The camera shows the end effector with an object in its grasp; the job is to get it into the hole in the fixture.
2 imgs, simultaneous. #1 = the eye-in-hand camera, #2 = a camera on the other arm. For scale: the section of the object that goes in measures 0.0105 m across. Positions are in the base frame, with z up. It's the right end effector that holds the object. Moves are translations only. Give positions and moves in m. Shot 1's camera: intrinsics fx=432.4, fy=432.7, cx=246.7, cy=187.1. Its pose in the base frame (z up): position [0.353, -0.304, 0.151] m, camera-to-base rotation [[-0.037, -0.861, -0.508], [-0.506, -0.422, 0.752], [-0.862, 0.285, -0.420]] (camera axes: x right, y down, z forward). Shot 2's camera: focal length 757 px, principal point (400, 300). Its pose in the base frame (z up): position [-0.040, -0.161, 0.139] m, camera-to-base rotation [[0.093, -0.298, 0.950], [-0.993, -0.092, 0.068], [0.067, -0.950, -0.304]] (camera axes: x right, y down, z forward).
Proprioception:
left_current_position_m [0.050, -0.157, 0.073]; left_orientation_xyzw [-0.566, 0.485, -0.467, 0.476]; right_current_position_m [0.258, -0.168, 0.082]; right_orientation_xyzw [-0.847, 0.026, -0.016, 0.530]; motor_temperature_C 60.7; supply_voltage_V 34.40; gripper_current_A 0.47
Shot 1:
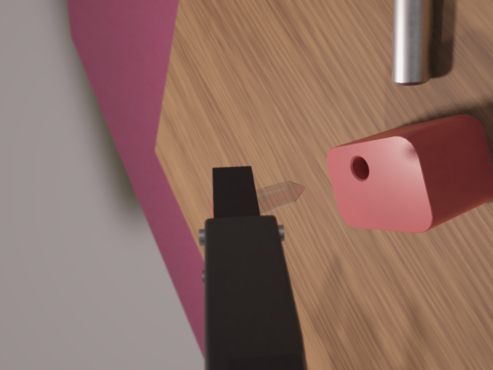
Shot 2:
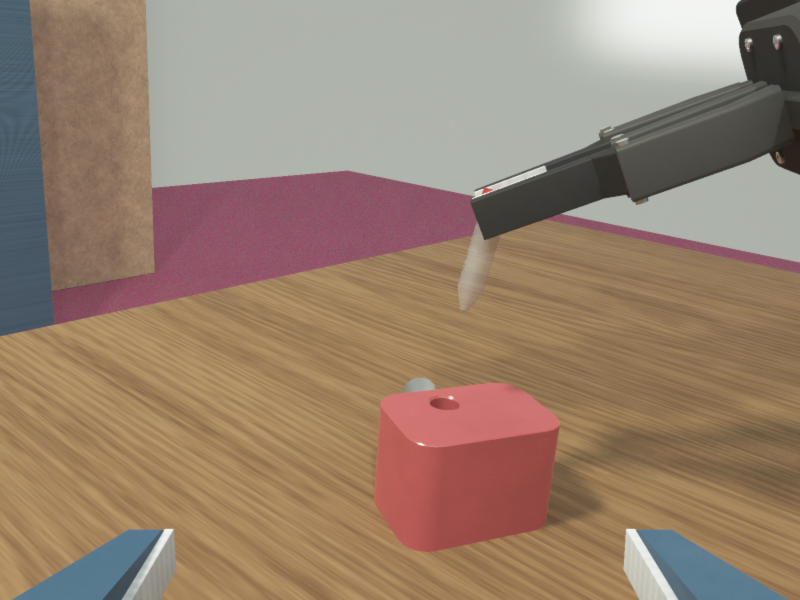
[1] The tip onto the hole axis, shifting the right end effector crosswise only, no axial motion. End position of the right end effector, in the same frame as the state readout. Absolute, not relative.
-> [0.255, -0.164, 0.082]
